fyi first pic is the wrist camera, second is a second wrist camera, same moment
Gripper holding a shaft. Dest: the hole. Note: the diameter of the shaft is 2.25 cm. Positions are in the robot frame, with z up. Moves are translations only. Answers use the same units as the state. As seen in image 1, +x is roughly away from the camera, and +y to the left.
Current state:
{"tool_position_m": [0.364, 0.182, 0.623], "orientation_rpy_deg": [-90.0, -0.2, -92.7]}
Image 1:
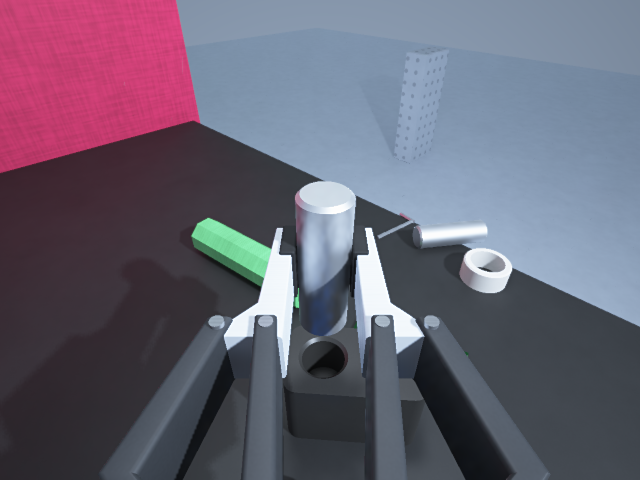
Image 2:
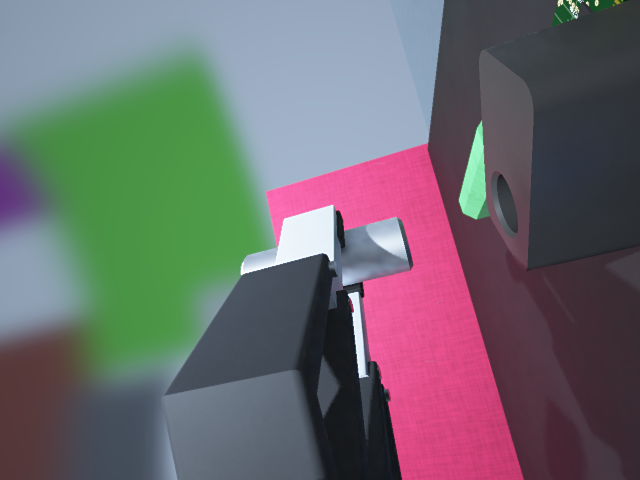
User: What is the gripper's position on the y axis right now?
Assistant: 0.182
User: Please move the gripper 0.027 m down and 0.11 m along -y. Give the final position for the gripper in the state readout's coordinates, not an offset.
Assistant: [0.364, 0.072, 0.596]
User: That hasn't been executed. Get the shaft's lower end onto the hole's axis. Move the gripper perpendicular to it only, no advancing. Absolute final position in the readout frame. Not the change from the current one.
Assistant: [0.372, 0.181, 0.623]
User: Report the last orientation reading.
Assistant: [-90.0, -0.2, -92.7]
